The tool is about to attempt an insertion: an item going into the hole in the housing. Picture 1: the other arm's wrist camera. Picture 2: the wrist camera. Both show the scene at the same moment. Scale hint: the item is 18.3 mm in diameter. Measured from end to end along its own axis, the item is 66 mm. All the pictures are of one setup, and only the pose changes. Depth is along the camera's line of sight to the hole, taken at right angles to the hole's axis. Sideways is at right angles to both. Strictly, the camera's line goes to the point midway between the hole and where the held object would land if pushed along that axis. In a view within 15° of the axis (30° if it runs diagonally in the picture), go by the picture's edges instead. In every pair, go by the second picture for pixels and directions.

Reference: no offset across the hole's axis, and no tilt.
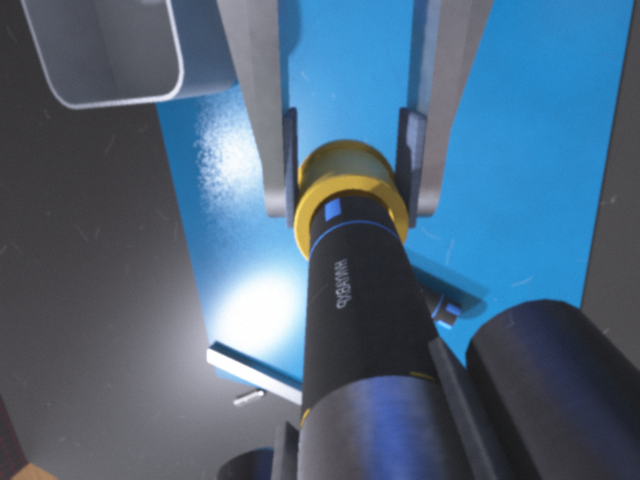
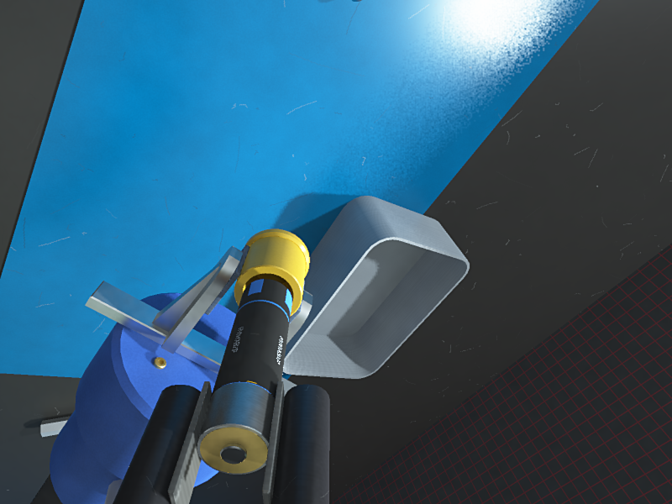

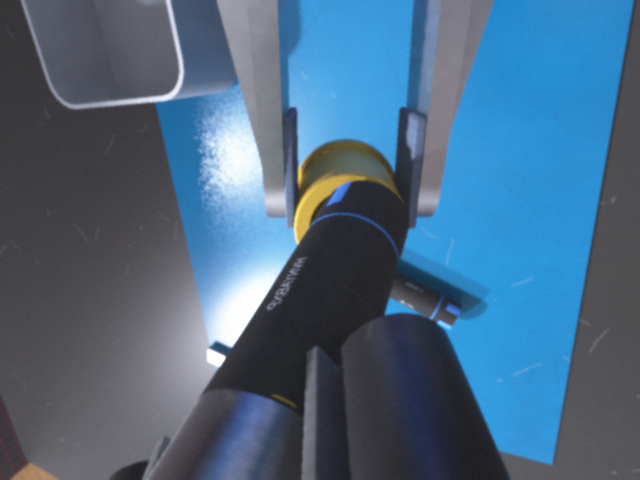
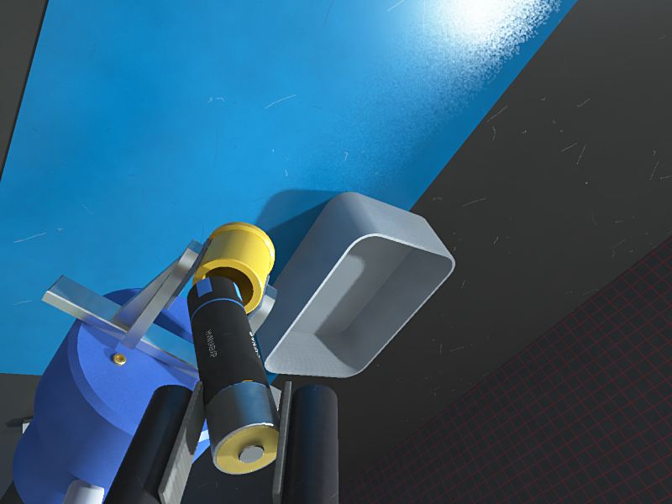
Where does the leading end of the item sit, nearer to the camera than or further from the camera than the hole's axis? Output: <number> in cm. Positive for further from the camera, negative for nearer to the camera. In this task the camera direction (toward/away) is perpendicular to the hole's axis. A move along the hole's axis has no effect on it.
0.31
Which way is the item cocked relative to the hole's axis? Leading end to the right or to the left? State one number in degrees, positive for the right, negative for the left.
-20
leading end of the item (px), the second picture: (213, 297)
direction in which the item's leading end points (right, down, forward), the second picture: [-0.35, -0.50, 0.79]

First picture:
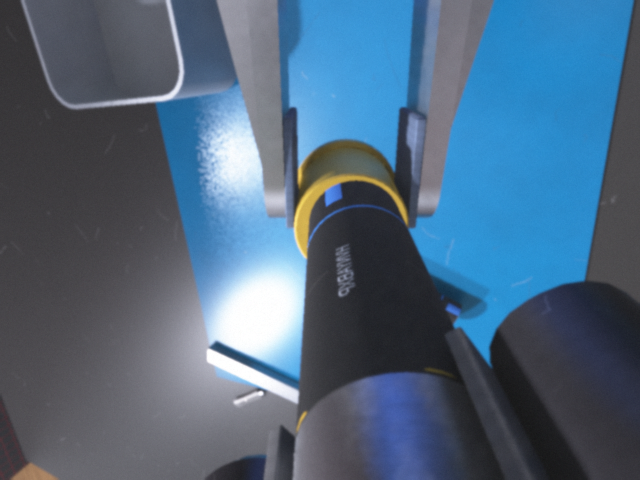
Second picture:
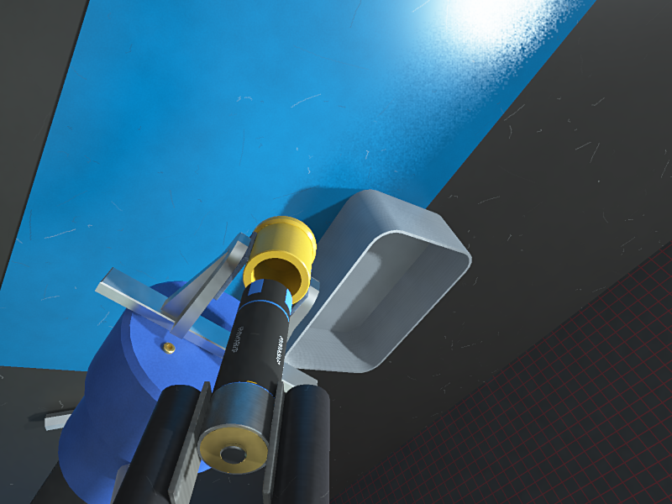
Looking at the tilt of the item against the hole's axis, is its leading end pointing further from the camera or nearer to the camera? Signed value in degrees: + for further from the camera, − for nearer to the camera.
0
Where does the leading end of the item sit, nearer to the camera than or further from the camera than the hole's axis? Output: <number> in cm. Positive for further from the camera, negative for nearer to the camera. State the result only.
0.43
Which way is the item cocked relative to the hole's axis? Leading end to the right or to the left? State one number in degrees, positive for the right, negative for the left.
0
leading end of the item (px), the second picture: (267, 299)
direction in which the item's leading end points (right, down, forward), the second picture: [-0.01, -0.48, 0.88]

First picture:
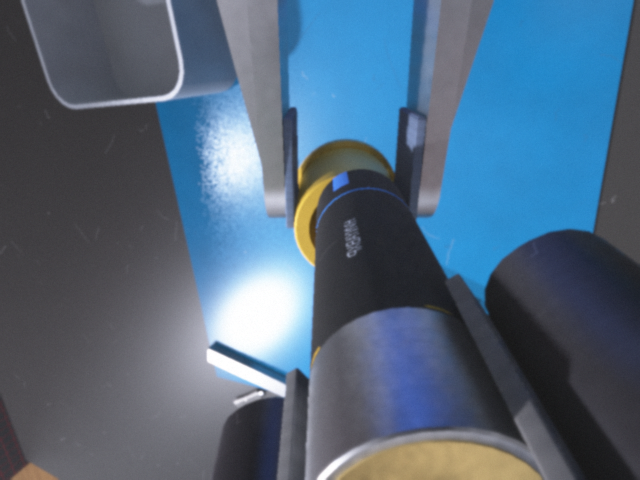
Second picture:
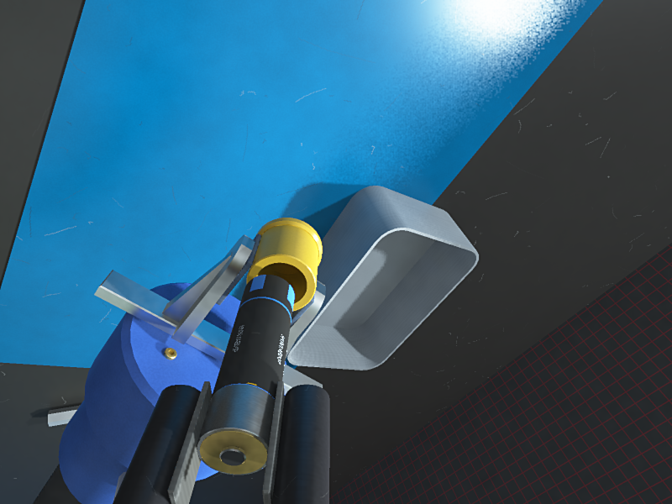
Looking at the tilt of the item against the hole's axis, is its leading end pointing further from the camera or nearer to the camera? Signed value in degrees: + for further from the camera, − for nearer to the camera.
-2
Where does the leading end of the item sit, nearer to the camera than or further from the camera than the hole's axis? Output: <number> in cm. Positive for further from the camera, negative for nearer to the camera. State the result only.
0.41
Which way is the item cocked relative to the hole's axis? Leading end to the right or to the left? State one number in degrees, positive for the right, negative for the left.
0
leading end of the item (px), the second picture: (269, 294)
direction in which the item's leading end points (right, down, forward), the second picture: [0.01, -0.52, 0.86]

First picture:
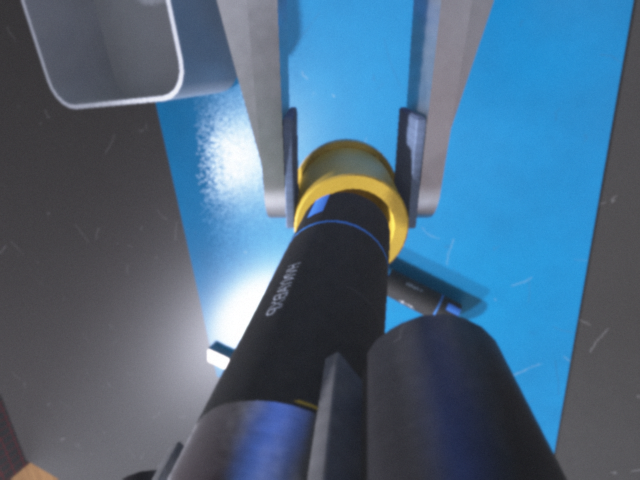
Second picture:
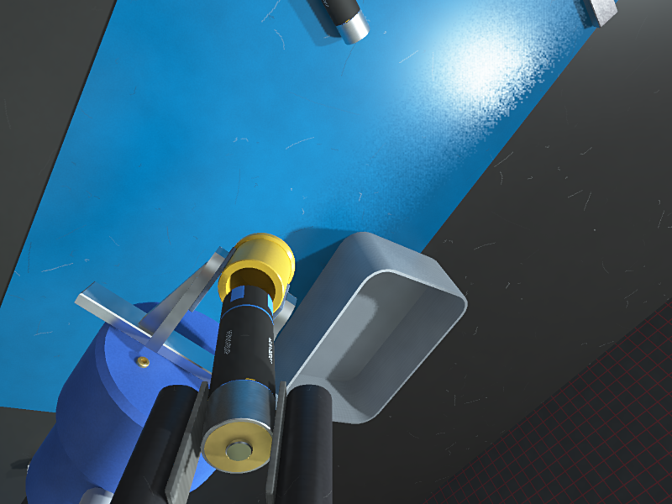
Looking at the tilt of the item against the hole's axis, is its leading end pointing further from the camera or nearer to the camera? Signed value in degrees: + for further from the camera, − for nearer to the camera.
0
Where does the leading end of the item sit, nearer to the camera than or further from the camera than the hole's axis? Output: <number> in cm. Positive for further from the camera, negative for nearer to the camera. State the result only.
0.27
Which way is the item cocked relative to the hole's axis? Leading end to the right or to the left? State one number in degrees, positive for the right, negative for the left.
-10
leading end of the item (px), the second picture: (247, 306)
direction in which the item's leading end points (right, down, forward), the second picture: [-0.14, -0.42, 0.90]
